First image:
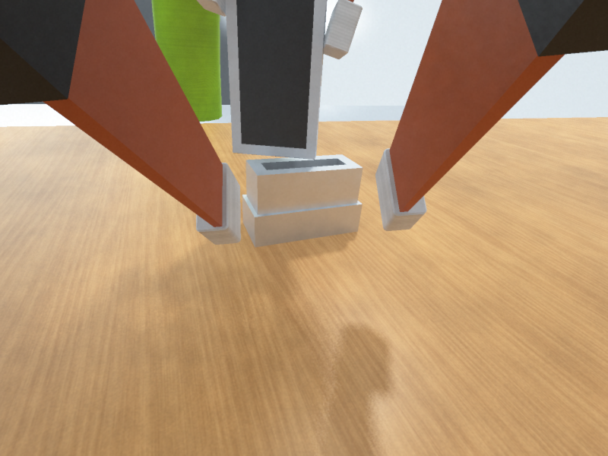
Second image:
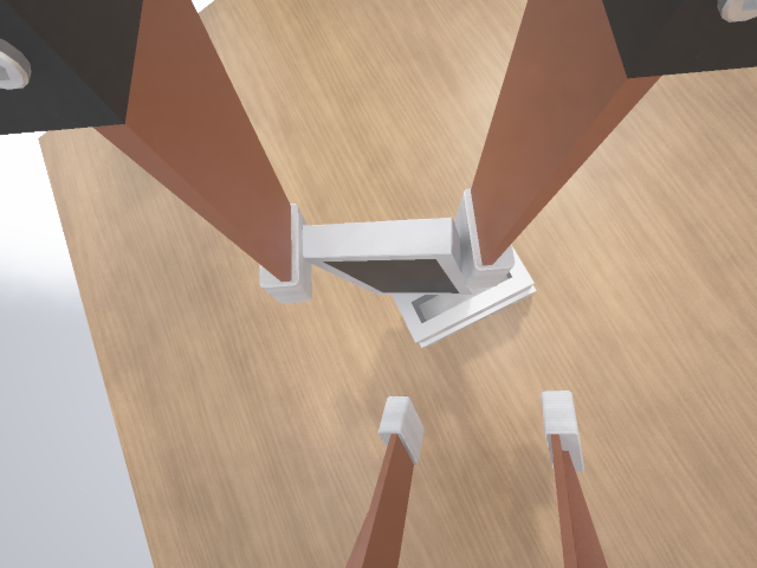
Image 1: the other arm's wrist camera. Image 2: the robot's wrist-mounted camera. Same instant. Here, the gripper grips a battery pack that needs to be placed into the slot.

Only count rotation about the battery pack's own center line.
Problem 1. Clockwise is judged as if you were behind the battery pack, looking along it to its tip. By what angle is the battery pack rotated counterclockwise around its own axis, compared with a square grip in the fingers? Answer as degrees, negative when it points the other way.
-7
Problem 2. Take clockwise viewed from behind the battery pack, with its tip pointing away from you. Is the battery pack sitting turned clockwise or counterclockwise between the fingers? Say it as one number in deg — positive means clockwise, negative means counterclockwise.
7
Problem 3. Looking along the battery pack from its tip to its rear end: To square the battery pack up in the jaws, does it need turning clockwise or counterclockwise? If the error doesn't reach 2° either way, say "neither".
Clockwise
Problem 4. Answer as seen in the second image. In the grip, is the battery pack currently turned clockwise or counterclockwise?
Clockwise
